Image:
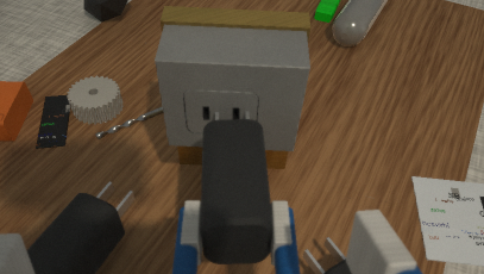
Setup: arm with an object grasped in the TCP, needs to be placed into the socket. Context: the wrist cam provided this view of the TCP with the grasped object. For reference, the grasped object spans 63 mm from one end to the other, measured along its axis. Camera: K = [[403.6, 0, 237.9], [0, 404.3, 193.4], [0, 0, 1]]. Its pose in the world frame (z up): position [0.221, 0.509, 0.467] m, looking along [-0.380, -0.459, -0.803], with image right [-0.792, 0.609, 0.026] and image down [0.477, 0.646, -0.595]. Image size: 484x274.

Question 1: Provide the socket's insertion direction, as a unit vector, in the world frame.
[-0.64, -0.77, 0.00]
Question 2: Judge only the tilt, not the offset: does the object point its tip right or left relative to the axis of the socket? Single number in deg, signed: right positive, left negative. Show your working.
Tip at (232, 116)
50 mm back along its center line: (235, 212)
If it were straight, that would be at (225, 214)
The difference has a component of 10.5 px right
At about 2.85 px/mm, that's 10.5 / 2.85 = 3.7 mm
Its rear end leans asin(3.7 / 50) = 4° that way, so its tip points left
=> -4
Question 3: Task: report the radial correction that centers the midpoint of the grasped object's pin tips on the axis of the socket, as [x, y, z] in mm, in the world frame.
[3.6, -3.0, 0.5]
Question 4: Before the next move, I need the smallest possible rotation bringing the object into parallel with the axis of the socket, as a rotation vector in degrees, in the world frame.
[-1, 1, -4]
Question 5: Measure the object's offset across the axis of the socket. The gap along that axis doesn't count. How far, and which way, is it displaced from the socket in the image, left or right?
4.8 mm right
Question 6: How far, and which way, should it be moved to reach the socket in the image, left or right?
4.8 mm left
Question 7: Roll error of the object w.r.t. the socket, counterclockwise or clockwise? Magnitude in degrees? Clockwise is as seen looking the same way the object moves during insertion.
Counterclockwise, 1 degree
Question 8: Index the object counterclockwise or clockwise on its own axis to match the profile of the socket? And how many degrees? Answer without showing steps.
Clockwise, 1 degree
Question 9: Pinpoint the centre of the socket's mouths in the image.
(221, 114)
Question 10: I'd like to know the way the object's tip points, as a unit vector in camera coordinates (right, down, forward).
[-0.04, -0.79, 0.61]
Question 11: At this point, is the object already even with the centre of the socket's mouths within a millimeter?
Yes
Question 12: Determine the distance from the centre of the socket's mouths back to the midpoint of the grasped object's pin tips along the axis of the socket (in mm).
0.7 mm
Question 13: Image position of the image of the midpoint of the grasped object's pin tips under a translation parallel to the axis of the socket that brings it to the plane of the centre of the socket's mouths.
(232, 115)
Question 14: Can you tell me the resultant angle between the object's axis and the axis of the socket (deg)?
5 degrees
